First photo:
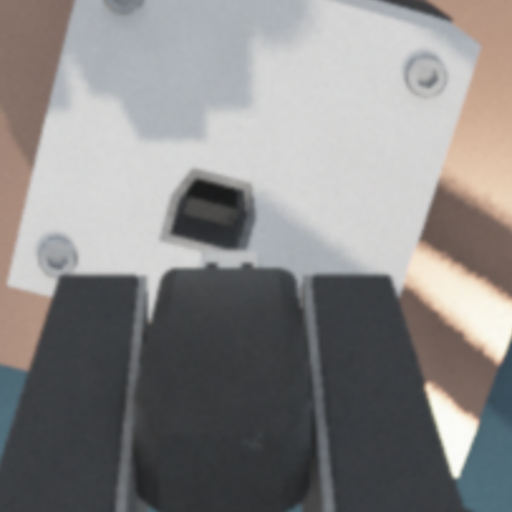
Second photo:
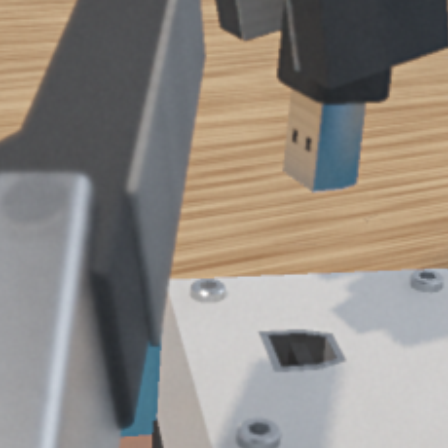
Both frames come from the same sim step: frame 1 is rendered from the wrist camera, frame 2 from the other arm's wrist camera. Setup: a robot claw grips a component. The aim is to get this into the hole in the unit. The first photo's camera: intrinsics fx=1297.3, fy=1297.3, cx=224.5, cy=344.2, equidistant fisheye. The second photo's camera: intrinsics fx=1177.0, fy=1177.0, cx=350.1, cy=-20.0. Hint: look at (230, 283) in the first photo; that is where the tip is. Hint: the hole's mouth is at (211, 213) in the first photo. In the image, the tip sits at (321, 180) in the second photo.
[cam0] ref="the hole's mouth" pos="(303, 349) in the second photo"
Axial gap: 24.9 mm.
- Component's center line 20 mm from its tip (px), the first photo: (226, 346)
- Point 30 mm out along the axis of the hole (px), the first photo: (209, 293)
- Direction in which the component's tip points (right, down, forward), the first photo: [0.02, -0.33, 0.94]
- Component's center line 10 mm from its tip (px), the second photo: (329, 106)
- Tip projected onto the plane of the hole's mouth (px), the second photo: (306, 357)
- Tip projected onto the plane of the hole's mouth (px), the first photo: (229, 218)
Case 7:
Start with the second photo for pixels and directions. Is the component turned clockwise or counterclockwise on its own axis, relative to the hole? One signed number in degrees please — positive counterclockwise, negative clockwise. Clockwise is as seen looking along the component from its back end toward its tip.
15
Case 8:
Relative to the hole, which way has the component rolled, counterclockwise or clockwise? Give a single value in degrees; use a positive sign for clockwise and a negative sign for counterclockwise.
-15
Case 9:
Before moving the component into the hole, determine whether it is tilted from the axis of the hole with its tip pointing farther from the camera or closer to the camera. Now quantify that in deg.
2° closer
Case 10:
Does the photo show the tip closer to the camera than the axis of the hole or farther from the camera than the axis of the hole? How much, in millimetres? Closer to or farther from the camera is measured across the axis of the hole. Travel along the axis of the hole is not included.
2 mm closer
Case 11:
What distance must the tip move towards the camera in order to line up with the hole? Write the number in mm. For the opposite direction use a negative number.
-2
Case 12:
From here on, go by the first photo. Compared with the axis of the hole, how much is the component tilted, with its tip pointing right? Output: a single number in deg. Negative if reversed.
1
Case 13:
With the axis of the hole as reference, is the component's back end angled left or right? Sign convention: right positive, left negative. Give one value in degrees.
-1
